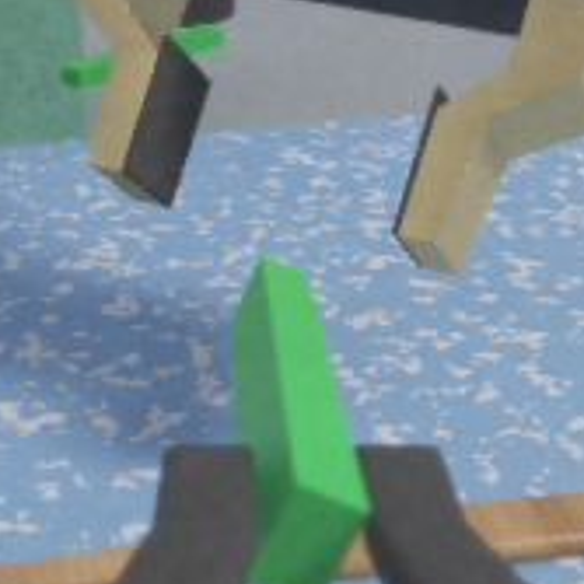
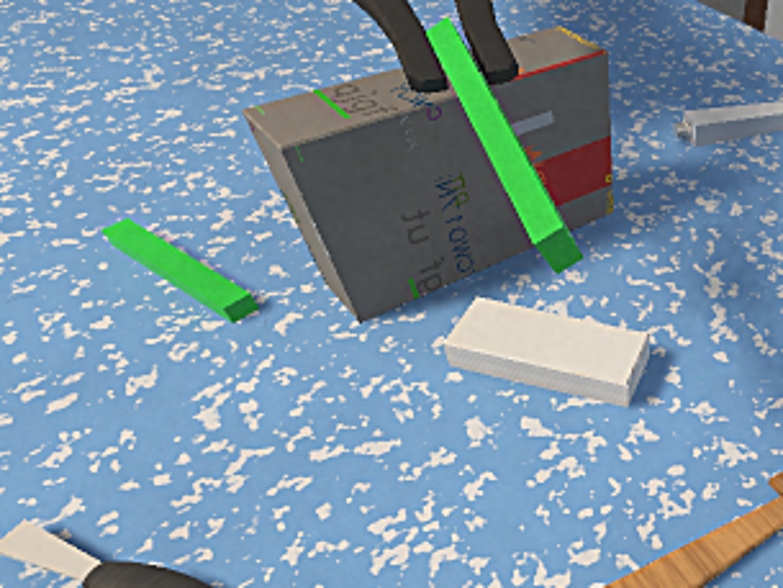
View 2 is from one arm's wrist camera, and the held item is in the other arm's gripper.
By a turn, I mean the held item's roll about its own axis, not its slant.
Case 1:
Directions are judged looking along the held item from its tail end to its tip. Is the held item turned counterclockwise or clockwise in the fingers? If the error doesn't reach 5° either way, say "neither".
Clockwise
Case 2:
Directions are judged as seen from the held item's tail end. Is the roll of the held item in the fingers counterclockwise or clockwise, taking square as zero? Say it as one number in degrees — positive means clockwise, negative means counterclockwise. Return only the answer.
25
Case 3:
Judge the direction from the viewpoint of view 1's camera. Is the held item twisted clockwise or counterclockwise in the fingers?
Clockwise
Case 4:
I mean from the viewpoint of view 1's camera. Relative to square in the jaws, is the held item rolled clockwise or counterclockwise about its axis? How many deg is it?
25° clockwise
